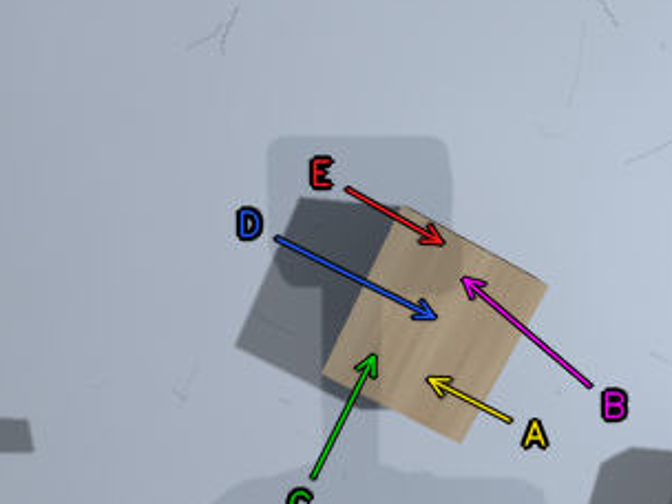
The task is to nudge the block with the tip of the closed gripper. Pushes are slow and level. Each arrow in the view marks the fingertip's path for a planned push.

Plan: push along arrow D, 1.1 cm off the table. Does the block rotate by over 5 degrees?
No.
